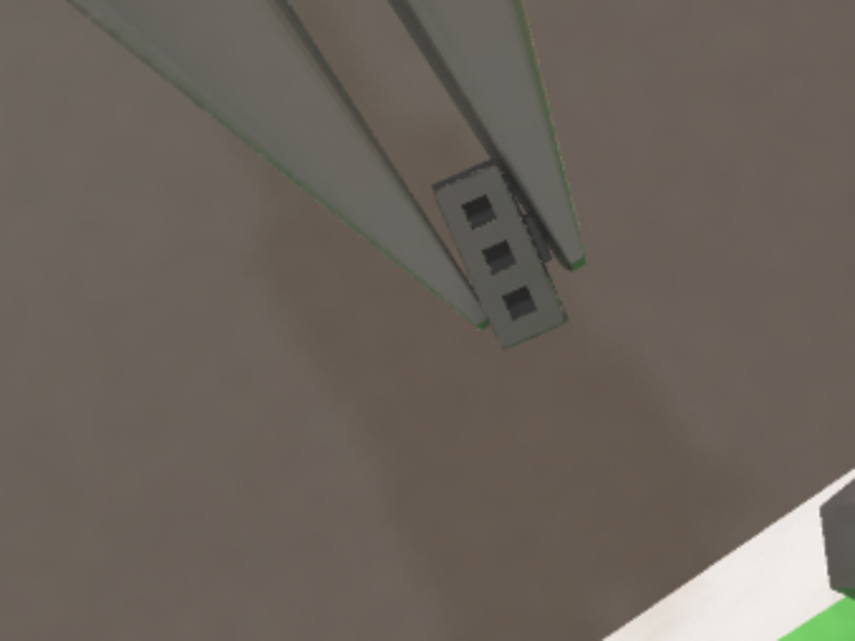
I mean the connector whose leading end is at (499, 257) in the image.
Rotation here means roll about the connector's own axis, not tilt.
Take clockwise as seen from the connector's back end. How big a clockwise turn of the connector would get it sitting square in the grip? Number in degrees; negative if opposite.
9
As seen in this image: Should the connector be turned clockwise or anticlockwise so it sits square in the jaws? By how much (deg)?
Anticlockwise, 9 deg
